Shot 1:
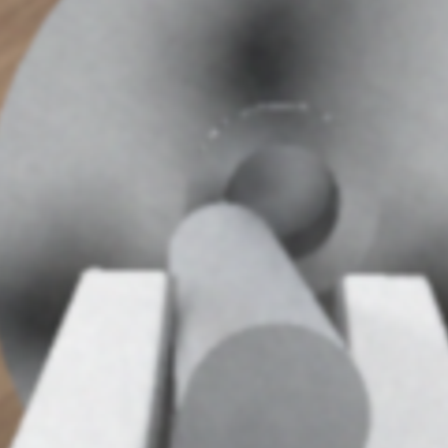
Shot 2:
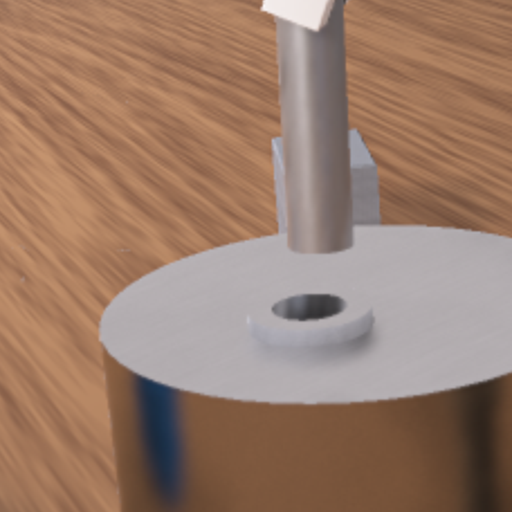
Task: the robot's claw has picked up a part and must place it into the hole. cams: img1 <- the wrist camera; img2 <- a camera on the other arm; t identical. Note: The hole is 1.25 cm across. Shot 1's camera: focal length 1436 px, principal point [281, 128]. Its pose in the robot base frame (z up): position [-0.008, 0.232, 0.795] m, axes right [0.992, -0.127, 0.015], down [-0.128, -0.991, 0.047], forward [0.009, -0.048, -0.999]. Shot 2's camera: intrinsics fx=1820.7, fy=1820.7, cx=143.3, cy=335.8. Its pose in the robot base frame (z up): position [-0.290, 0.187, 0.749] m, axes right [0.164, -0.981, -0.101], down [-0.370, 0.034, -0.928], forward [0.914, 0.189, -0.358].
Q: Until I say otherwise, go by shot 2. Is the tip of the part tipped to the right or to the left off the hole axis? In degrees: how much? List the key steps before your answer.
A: Tip at [320, 245]
30 mm back along its center line: [311, 58]
If it were straight, that would be at [308, 61]
The difference has a component of 3.9 px to the right
At about 6.51 px/mm, that's 3.9 / 6.51 = 0.6 mm
Its rear end leans asin(0.6 / 30) = 1° that way, so its tip points to the left
Answer: left, 1°
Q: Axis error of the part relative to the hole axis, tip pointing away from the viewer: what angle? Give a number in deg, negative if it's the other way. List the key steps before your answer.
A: If it were straight, the part would be seen about 71° from end-on
It's seen about 75° from end-on
Its rear end leans 75 - 71 = 4° away from the viewer, so its tip points toward the viewer
Answer: -4
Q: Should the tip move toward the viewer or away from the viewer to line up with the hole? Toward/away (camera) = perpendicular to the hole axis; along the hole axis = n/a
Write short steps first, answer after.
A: Tip at [320, 245], hole at [309, 306]
Gap along the axis ≈ 12.8 mm
Pushed straight in, it lands at [326, 320]
Its miss has a component of 14.5 px toward the viewer
Scale that way ≈ 2.16 px/mm
Offset = 14.5 / 2.16 = 6.7 mm
Answer: away
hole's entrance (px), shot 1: [282, 203]
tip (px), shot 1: [223, 257]
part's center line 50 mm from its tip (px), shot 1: [259, 369]
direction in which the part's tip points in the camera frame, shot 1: [-0.09, -0.05, 0.99]
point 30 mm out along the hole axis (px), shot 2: [296, 131]
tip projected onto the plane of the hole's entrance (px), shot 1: [226, 241]
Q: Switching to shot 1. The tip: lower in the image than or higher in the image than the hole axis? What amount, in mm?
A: lower, 4.0 mm
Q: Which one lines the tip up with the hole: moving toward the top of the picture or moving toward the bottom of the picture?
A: up
